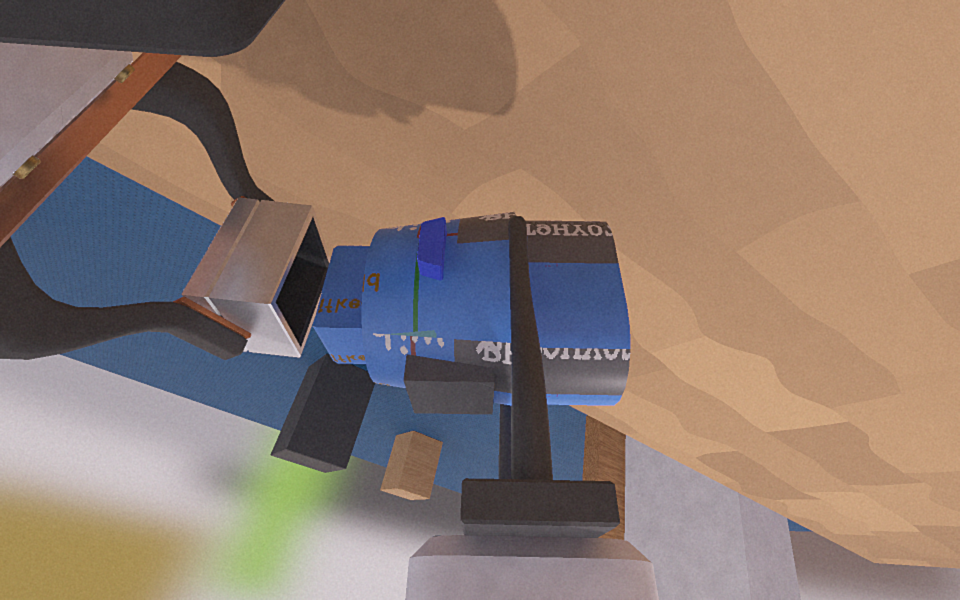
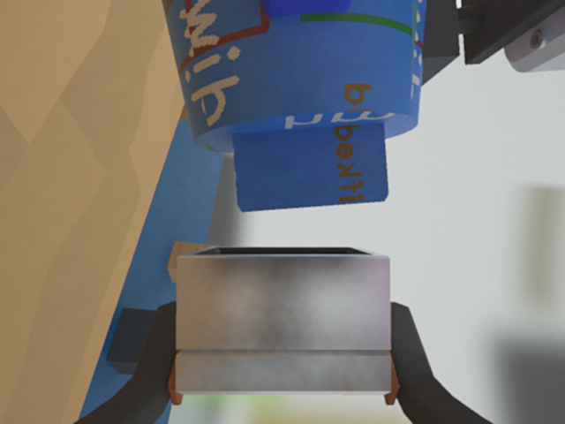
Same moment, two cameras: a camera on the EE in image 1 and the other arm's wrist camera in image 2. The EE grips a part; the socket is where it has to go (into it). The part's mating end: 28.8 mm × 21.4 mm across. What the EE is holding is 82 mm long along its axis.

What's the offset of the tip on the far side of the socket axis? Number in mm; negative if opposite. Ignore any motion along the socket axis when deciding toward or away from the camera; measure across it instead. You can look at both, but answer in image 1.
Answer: -1.2

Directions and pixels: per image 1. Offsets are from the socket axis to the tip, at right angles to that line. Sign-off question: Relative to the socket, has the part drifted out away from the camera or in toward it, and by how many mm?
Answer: In toward the camera, 1.2 mm

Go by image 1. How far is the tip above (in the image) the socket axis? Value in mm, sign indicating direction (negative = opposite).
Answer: -5.9

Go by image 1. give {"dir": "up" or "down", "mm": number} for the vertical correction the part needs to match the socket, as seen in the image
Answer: {"dir": "up", "mm": 5.9}

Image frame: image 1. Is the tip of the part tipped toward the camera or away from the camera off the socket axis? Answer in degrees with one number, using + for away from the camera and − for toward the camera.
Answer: 0

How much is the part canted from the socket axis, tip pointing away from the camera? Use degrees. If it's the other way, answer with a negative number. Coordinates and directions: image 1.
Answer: 0

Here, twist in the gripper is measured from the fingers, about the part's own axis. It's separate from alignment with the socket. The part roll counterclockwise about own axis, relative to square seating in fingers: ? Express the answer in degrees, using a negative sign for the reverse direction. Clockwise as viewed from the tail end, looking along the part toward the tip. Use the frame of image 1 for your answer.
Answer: 0

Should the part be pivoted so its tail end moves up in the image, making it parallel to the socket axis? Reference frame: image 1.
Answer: No
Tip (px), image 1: (333, 304)
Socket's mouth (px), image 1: (306, 282)
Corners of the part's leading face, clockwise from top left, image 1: (333, 248), (349, 287), (333, 360), (312, 326)
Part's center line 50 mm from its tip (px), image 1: (498, 307)
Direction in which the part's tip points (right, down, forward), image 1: [-1.00, -0.02, 0.01]
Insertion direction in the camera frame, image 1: [-0.99, -0.11, 0.01]
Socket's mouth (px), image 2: (283, 250)
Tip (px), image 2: (309, 206)
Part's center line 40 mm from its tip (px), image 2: (295, 21)
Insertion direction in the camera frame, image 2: [0.00, 1.00, -0.04]
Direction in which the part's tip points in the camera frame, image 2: [0.07, 1.00, 0.02]
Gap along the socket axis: 9.3 mm
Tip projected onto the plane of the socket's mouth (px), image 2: (309, 249)
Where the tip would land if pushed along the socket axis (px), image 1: (303, 301)
